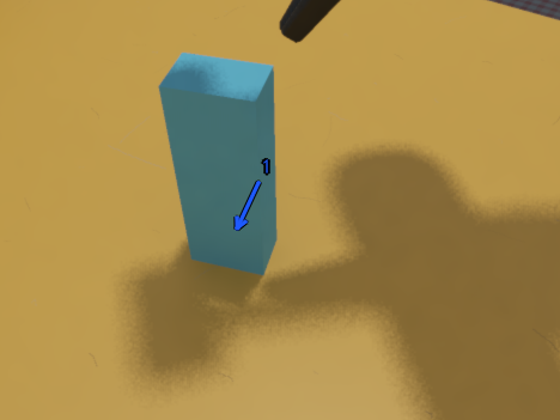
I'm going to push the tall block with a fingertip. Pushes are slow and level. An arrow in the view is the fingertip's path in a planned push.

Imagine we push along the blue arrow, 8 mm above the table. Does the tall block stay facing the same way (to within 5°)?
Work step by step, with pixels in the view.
The push goes from (258, 182) to (237, 228).
In the view, it goes mostly down.
The center of mass is at (227, 175). Projected to the push's height, it's at (233, 238).
The push's line passes through the center of mass.
Pushing down, through the center of mass, slides it with almost no turn.
Answer: Yes
